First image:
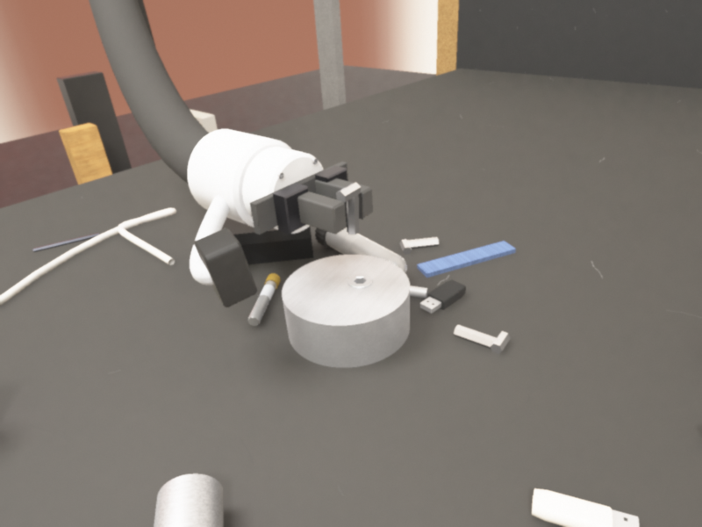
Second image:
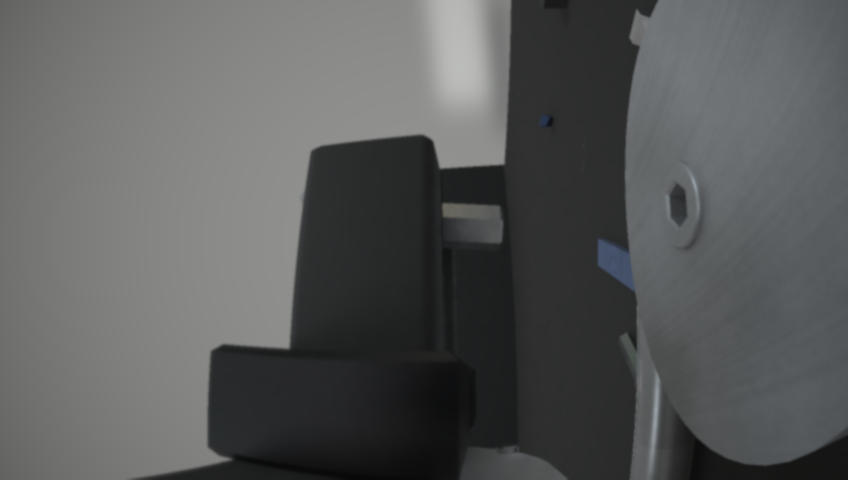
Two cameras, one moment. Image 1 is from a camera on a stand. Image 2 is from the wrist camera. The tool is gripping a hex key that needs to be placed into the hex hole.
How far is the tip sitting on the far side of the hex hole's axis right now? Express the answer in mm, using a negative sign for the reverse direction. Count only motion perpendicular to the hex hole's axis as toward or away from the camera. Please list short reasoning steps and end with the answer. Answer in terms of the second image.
The second image: tip at (501, 228), hex hole at (676, 205)
The first image: tip at (353, 232), hex hole at (360, 280)
Let g be the gap along the axis, d the offset away from the second image's camera, and s the offset downward in the second image
s ≈ 3.1 mm
In the second image it looks 33.4 mm out along the axis: 0.88 g + 0.48 d - 0.01 s = 33.4
In the first image it looks -2.9 mm across the axis (right is positive): 0.9 d - 0.44 s = -2.9
Solving: g = 38.9 mm, d = -1.7 mm
Final answer: -1.7
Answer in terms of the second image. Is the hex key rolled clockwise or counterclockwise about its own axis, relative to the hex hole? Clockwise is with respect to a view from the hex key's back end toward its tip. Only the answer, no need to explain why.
clockwise
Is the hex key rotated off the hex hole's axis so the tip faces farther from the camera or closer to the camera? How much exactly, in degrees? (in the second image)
0 degrees
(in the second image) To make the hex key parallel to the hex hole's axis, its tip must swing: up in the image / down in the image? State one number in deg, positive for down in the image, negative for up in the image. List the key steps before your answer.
Tip at (501, 228)
10 mm back along its center line: (450, 226)
If it were straight, that would be at (450, 231)
The difference has a component of 5.2 px up in the image
At about 5.07 px/mm, that's 5.2 / 5.07 = 1.0 mm
Its back end leans asin(1.0 / 10) = 6° that way, so its tip points down in the image
Final answer: -6
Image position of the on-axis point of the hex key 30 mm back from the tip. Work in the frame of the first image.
(352, 194)
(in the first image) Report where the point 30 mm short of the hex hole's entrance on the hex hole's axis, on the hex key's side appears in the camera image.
(357, 244)
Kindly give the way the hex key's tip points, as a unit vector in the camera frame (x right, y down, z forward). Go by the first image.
[0.01, 0.81, 0.59]
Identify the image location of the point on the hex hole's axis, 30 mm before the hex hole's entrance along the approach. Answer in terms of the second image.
(544, 210)
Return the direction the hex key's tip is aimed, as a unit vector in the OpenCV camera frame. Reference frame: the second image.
[0.99, 0.05, -0.13]
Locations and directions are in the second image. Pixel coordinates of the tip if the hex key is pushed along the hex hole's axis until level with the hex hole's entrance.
(680, 219)
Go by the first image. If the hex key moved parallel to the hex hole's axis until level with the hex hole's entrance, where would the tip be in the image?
(356, 278)
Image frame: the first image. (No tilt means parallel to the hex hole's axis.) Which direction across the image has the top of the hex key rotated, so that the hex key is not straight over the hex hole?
Right
